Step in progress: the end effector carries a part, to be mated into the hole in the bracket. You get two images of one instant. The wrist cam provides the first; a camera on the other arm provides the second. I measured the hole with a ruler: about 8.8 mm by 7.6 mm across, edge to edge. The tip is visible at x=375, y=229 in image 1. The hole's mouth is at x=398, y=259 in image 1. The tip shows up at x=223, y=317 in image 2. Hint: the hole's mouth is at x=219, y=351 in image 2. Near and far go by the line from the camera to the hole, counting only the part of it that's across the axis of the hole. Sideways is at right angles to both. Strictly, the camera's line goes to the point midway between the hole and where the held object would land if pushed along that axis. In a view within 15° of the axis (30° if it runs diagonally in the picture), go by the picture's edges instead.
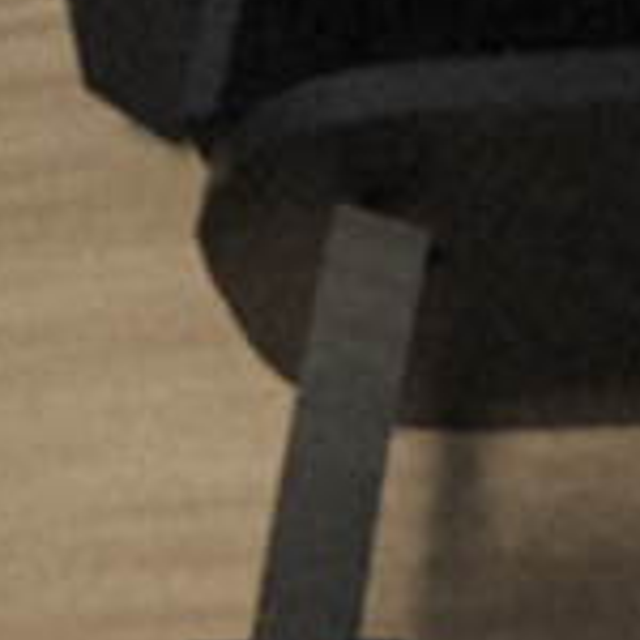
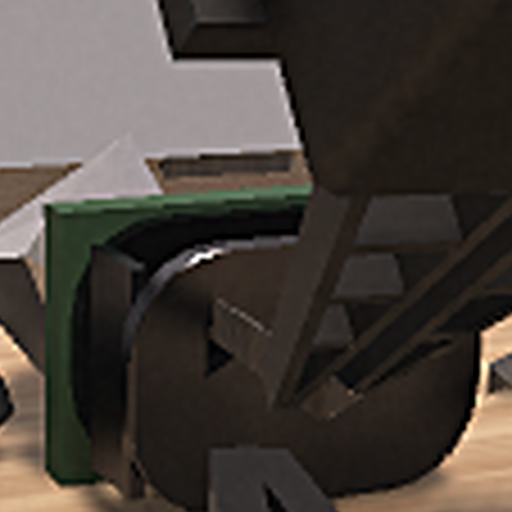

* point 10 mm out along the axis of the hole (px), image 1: x=387, y=366
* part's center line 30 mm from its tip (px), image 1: x=306, y=594
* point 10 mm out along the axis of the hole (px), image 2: x=245, y=366
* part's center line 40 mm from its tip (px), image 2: x=317, y=383
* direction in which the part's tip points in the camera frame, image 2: [-0.34, -0.35, 0.88]
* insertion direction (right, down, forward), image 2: [-0.41, -0.33, 0.85]
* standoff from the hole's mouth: 1.5 mm
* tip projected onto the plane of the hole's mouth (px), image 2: x=219, y=314
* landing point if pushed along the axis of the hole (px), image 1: x=377, y=212

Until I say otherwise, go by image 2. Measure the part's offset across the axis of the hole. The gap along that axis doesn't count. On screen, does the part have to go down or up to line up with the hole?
Down

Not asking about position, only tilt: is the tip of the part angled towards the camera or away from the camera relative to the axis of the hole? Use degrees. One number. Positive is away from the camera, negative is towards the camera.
3.7

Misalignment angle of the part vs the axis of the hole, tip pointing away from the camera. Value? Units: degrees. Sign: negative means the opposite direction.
3.7

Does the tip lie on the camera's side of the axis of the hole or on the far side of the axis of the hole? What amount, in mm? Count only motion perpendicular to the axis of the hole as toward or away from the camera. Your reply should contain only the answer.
camera's side, 3.7 mm

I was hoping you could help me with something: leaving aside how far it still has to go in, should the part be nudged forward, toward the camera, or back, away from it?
back

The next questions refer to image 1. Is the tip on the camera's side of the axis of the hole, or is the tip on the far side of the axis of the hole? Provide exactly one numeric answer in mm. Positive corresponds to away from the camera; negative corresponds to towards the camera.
-6.2
